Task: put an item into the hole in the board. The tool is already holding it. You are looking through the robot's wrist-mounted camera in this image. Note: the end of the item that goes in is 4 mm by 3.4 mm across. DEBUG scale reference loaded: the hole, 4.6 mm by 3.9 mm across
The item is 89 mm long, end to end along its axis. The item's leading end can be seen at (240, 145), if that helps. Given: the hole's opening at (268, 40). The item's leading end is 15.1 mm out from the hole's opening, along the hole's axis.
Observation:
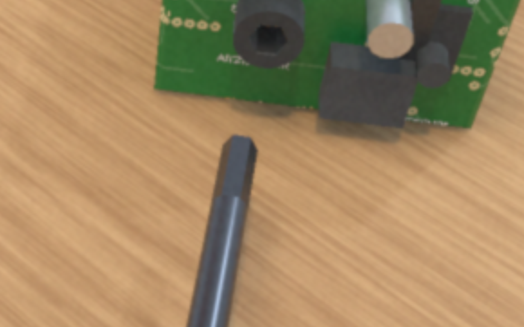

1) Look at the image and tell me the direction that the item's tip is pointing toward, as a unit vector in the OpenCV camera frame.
[0.21, -0.68, 0.70]

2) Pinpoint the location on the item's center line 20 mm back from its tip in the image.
(215, 280)

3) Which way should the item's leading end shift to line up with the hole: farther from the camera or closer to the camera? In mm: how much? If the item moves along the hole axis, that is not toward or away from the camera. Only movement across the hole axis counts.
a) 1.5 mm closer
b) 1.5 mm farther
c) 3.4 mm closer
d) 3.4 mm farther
c

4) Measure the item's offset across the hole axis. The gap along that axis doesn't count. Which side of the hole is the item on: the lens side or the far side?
the far side

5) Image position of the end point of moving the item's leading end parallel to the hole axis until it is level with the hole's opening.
(247, 61)

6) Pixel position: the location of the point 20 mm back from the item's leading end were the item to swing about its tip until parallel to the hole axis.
(229, 283)

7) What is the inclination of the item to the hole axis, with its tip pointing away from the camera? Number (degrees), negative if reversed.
1

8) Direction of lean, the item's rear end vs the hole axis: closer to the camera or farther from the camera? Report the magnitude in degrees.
closer, 1°
